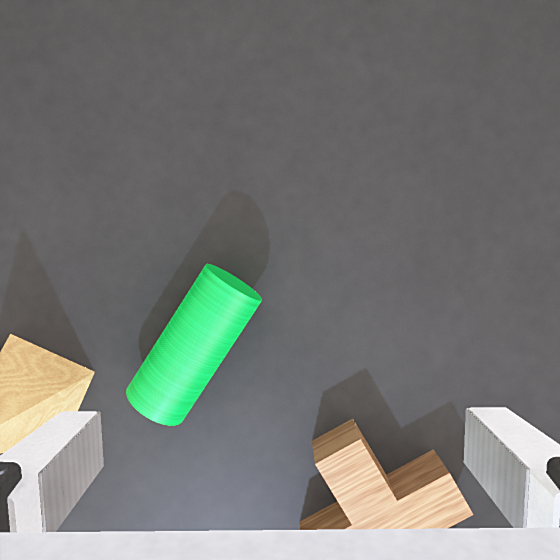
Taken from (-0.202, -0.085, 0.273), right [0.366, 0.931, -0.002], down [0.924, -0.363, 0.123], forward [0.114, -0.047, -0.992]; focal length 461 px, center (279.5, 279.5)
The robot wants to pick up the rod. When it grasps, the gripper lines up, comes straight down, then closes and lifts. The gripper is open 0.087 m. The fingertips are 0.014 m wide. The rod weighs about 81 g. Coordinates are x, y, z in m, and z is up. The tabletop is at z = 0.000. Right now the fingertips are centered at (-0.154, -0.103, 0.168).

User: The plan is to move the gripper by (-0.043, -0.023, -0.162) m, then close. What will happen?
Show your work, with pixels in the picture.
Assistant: Open fingertips: (142, 257) and (292, 256)
Their height above the table: 0.006 m
Way in: clear.
The fingers overlap it by 0.026 m from their tips.
They meet a corner or a slope.
That's too steep for friction to hold.
Answer: It slips out as the fingers close.
